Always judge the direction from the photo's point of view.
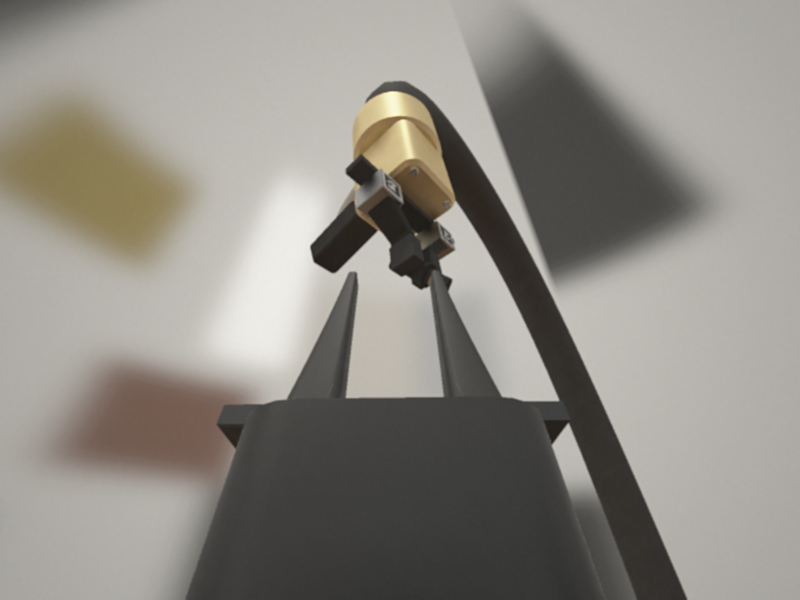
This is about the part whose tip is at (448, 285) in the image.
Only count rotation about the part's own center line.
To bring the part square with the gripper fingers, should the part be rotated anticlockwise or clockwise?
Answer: Clockwise
